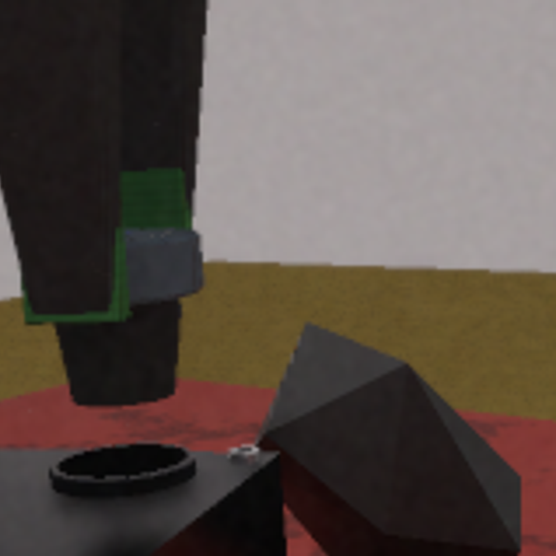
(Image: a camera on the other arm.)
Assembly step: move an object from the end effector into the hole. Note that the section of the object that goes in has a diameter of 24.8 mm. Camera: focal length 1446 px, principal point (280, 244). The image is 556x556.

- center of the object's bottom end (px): (124, 396)
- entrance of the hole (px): (122, 460)
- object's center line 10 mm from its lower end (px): (120, 346)
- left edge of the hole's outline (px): (56, 467)
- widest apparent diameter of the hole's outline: 132 px
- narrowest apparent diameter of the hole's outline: 31 px
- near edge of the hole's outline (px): (123, 476)
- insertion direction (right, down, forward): [0.07, 0.99, 0.10]
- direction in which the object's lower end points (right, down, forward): [0.07, 0.99, 0.09]
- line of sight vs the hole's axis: 76°
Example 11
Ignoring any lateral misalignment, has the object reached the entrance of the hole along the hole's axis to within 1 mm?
no
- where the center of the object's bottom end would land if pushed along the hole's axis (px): (128, 453)
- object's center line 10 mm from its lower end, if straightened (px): (120, 346)
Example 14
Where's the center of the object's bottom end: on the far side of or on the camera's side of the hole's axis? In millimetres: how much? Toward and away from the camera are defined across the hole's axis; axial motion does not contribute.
Hard to tell from this view: somewhere between 1.0 mm to the camera's side and 11.0 mm to the far side. I'd look again from closer, or from another side.
